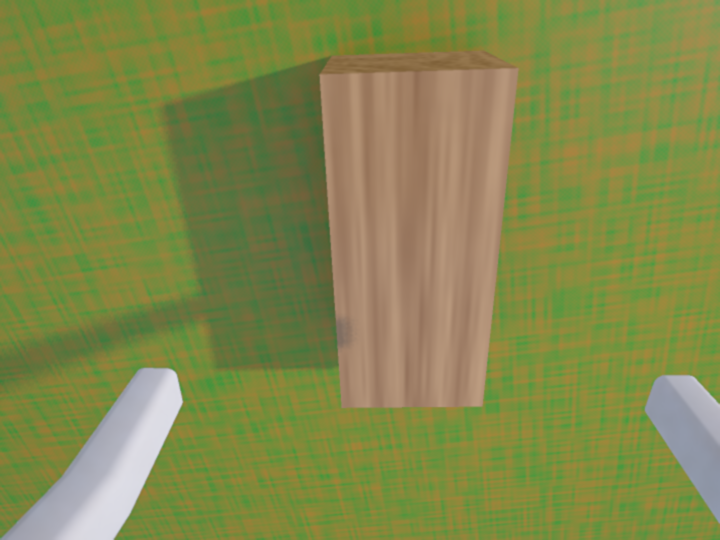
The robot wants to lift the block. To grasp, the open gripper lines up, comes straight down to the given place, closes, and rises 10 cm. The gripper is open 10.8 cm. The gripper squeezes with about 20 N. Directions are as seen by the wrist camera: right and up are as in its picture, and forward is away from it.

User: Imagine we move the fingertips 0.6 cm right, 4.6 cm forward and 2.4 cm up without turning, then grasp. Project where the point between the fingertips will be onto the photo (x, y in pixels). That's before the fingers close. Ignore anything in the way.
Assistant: [416, 283]

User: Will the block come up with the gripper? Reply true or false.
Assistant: false

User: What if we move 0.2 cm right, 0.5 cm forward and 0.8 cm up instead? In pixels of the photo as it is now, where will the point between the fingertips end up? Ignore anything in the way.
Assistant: [420, 352]

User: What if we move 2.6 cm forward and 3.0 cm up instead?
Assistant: [403, 263]

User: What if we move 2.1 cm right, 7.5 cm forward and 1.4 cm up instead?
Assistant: [448, 306]

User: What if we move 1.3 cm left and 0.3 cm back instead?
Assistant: [353, 395]

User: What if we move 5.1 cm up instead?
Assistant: [412, 171]

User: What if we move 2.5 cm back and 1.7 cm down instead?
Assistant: [426, 519]

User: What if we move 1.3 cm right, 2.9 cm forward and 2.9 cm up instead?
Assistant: [448, 267]
